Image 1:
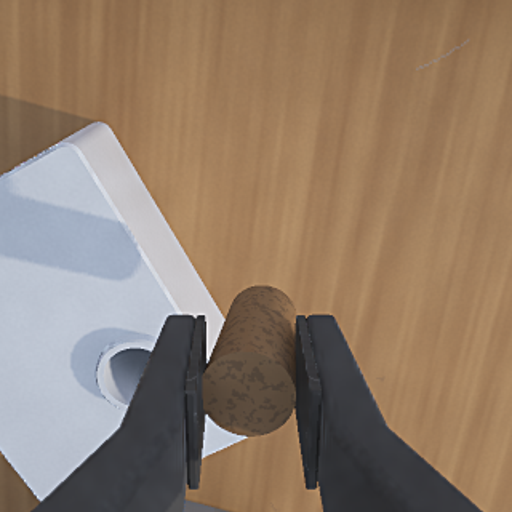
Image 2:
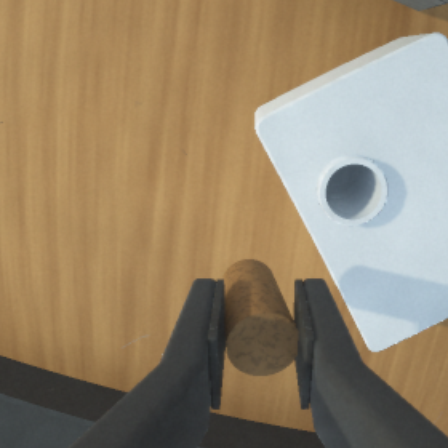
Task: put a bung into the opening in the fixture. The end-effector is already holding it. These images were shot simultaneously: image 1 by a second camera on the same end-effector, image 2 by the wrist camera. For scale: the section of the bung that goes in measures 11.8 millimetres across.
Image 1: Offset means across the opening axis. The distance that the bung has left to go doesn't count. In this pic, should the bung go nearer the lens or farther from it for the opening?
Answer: Farther
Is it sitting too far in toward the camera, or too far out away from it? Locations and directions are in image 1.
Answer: Too far in toward the camera
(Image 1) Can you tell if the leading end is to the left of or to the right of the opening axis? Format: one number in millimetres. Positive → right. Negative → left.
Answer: 20.2
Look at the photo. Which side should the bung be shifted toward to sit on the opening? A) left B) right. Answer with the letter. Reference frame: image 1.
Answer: A
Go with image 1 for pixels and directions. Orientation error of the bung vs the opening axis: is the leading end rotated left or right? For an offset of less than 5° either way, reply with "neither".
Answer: right
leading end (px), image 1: [262, 316]
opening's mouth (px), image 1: [137, 378]
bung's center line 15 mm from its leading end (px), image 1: [254, 360]
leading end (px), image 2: [248, 283]
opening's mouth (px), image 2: [353, 192]
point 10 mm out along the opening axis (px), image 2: [363, 204]
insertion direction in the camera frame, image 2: [0.00, -0.35, 0.94]
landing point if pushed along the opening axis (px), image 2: [248, 265]
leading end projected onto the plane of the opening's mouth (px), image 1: [261, 293]
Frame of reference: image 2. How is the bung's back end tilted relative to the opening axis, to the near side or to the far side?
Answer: far side
